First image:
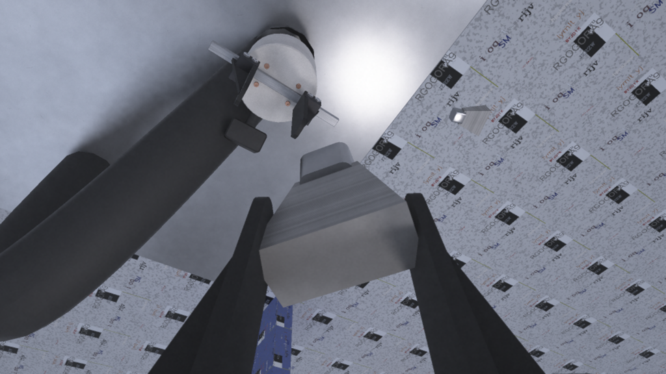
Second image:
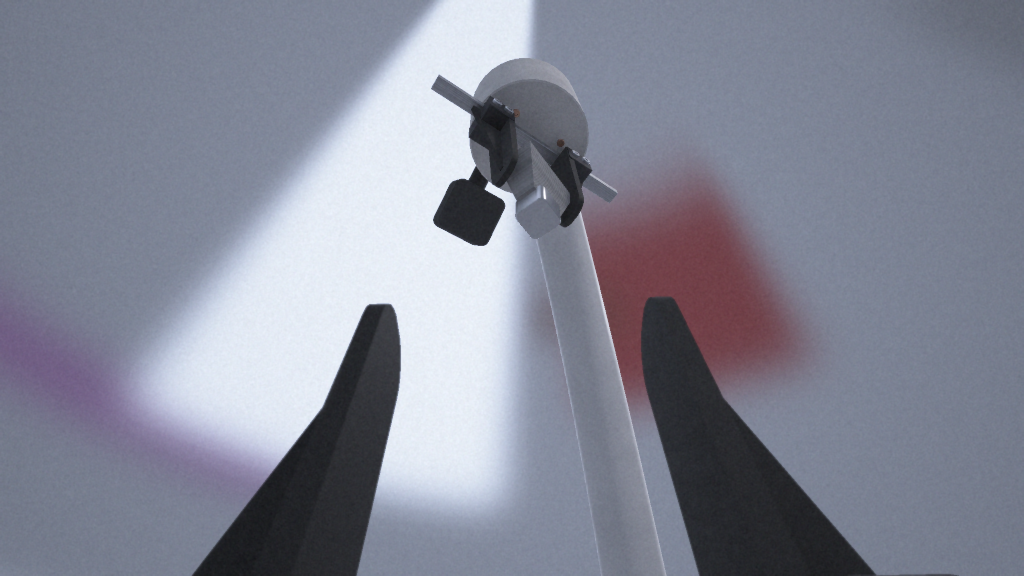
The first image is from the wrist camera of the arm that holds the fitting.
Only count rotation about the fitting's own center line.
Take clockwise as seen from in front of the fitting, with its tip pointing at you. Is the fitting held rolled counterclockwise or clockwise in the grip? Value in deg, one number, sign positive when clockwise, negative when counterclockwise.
19.0

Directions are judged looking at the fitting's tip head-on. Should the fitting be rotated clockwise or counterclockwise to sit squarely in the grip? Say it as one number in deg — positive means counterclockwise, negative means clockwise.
19.0

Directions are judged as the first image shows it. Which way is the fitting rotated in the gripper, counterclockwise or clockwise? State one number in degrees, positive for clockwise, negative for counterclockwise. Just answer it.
-19.0
